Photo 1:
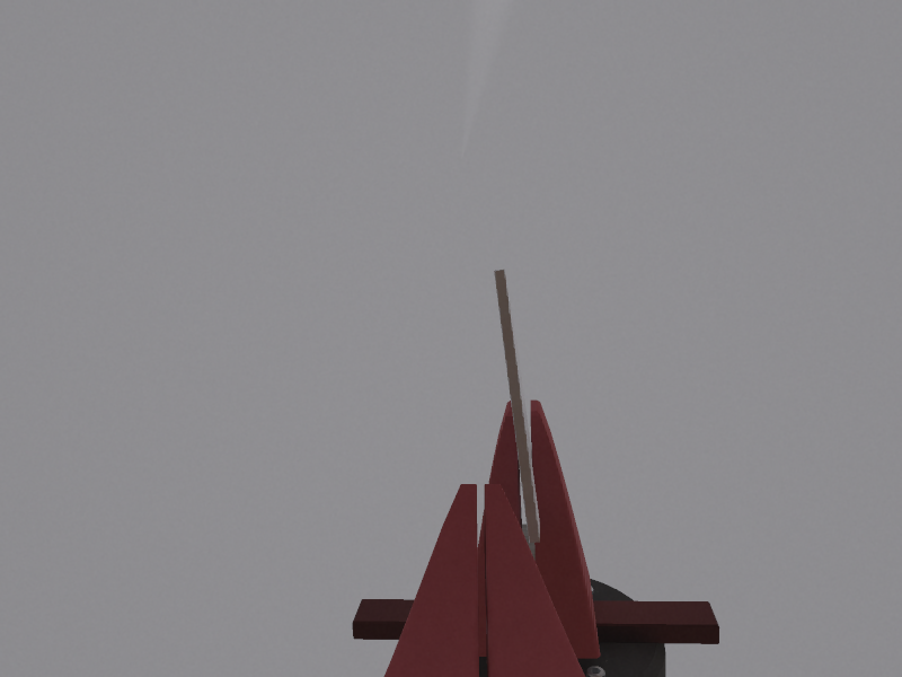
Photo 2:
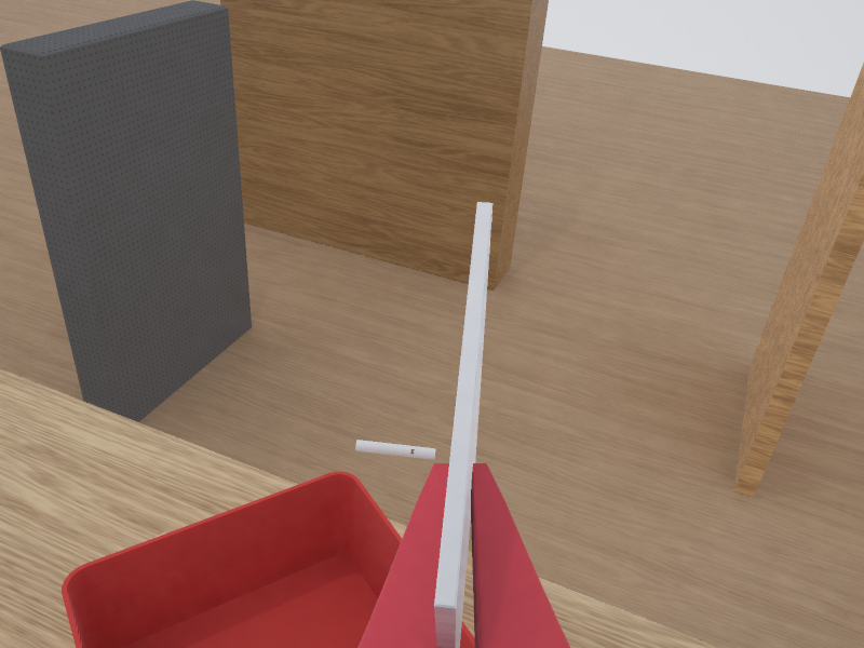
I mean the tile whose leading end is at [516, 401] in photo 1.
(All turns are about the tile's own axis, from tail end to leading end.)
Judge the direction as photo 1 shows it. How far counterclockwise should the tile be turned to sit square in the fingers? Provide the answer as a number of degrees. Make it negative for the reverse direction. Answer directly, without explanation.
-6
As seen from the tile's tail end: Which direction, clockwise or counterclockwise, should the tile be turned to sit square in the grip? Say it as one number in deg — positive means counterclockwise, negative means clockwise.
6
